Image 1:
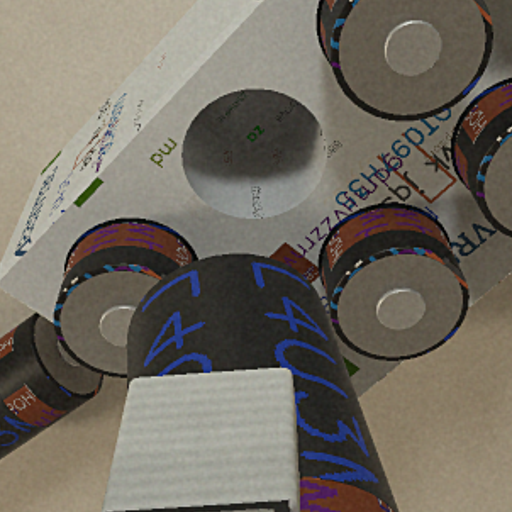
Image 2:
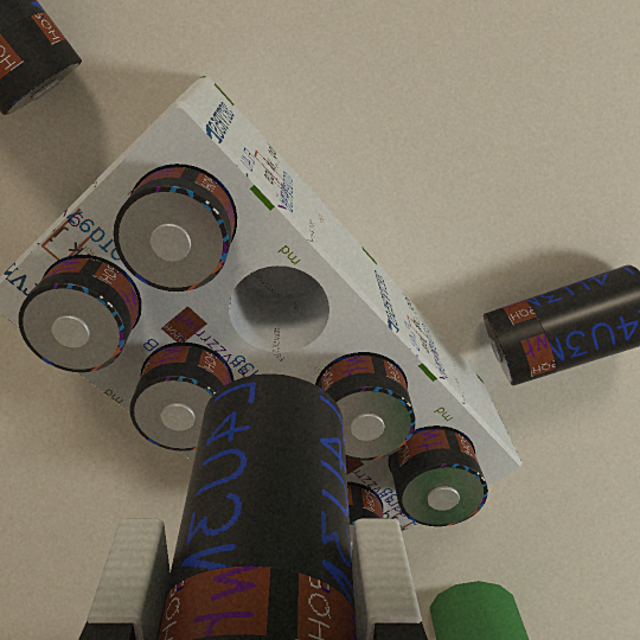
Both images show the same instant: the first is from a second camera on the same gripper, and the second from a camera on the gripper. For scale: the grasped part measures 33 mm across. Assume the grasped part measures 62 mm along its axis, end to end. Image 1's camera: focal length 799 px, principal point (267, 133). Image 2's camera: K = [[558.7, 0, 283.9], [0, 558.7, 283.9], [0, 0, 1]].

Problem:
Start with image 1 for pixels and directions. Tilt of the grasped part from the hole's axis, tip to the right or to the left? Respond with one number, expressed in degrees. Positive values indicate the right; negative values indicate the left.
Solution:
-6
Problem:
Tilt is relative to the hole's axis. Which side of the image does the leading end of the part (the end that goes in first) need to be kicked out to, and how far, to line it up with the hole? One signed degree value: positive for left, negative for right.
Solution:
-6°
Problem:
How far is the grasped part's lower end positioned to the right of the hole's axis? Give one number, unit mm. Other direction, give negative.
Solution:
-7.0
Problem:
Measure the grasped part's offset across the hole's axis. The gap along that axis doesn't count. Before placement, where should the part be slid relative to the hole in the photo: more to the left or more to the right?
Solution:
It should be slid more to the right.
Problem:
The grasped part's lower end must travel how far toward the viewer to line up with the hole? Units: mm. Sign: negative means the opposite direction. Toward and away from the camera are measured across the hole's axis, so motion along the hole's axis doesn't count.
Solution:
0.3
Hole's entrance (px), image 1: (254, 156)
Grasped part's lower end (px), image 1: (228, 335)
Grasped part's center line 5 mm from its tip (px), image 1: (232, 356)
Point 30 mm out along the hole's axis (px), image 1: (260, 222)
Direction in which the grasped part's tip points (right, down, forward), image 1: [-0.17, -0.44, 0.88]
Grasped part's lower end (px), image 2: (273, 424)
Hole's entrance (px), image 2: (279, 311)
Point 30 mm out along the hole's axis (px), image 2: (276, 362)
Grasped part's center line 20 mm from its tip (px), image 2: (267, 498)
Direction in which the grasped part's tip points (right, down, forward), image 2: [0.04, -0.56, 0.83]
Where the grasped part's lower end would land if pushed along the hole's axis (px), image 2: (279, 293)
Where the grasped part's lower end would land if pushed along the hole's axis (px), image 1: (225, 159)
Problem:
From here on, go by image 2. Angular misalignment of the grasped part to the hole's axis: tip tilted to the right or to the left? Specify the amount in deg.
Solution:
Right, 1 degree
